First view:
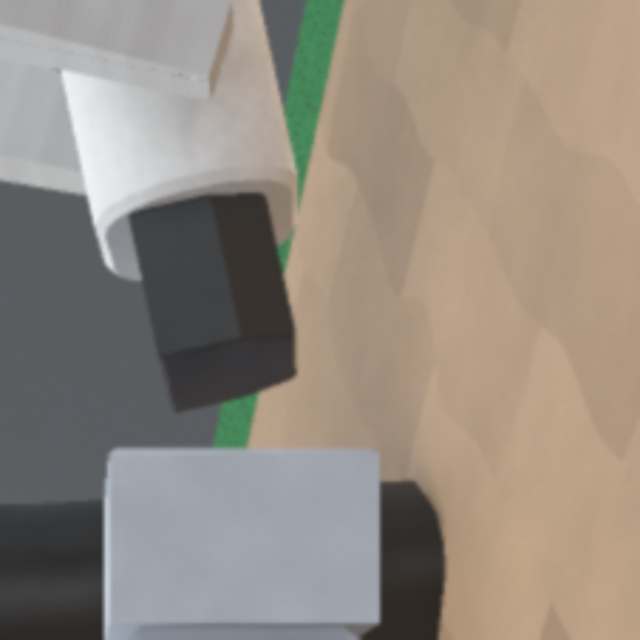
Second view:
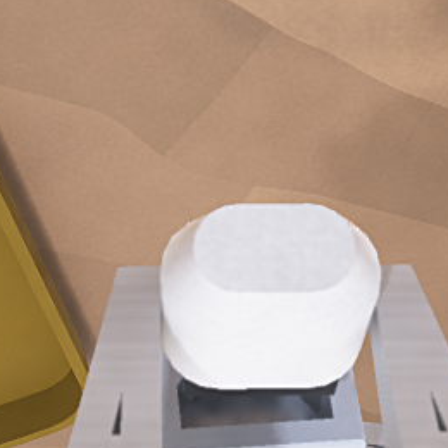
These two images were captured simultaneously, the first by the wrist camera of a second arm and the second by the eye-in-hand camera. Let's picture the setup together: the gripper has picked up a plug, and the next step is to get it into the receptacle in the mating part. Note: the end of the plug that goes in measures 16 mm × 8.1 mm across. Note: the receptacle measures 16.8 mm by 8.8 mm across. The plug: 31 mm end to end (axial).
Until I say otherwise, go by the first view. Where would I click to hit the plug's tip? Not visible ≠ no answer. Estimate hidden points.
(231, 374)
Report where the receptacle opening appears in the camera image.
(231, 475)
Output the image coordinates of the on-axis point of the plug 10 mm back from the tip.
(196, 213)
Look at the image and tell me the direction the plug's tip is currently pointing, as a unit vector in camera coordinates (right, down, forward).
[0.21, 0.98, -0.05]
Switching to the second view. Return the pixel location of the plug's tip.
(257, 360)
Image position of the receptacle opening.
(253, 388)
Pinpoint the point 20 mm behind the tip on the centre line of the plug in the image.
(267, 293)
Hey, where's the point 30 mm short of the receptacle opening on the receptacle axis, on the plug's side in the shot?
(276, 230)
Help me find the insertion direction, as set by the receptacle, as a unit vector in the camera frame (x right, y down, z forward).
[-0.06, 0.57, 0.82]
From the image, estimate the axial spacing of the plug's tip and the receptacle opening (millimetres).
6.1
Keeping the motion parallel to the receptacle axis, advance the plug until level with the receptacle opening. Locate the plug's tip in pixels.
(253, 388)
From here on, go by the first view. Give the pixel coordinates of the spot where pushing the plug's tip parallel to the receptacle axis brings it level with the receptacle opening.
(231, 475)
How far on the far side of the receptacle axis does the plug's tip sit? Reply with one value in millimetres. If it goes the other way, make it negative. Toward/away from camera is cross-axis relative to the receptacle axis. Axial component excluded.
0.0
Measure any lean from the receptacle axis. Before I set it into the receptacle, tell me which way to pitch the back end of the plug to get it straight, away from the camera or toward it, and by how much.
Toward the camera by 2.4°
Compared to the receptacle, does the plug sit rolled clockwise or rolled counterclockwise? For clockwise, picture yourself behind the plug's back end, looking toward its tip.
Clockwise
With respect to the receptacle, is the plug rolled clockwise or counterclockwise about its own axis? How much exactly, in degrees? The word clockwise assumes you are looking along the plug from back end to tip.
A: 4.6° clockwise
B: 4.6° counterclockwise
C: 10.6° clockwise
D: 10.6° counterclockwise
A
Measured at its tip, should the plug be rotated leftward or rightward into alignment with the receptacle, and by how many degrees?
Leftward, 12.1°
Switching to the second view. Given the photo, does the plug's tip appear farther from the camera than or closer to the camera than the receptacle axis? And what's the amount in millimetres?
0.0 mm
